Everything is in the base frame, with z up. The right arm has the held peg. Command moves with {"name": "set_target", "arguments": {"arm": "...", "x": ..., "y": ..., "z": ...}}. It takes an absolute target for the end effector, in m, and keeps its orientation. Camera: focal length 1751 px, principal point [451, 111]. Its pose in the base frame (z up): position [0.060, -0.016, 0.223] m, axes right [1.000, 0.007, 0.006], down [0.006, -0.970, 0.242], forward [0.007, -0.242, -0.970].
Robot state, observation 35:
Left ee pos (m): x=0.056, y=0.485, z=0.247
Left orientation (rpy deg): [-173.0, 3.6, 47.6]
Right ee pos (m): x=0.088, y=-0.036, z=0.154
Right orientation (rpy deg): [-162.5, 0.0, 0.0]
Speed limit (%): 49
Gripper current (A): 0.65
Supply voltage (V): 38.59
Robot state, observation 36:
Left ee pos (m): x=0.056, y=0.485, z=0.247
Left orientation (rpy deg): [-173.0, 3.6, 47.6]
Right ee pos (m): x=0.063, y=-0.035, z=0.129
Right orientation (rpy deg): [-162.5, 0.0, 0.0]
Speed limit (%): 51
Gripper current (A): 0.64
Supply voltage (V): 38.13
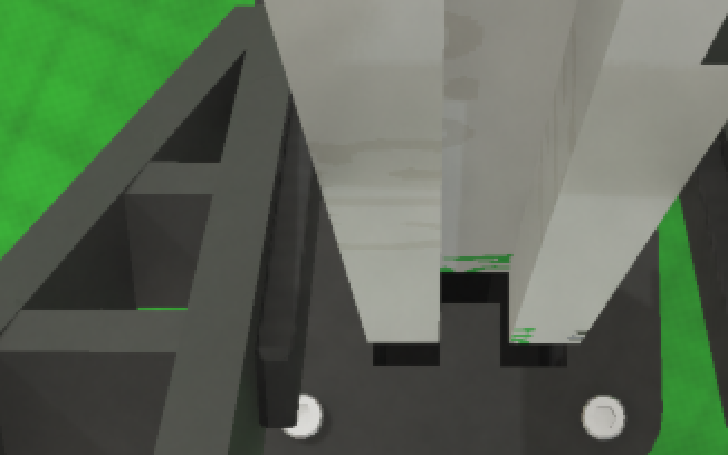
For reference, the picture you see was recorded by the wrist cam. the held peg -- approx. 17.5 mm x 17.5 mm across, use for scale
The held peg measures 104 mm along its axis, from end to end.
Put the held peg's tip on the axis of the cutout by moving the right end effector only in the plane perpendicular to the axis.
{"name": "set_target", "arguments": {"arm": "right", "x": 0.063, "y": -0.035, "z": 0.129}}
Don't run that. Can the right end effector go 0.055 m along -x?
{"name": "set_target", "arguments": {"arm": "right", "x": 0.008, "y": -0.035, "z": 0.129}}
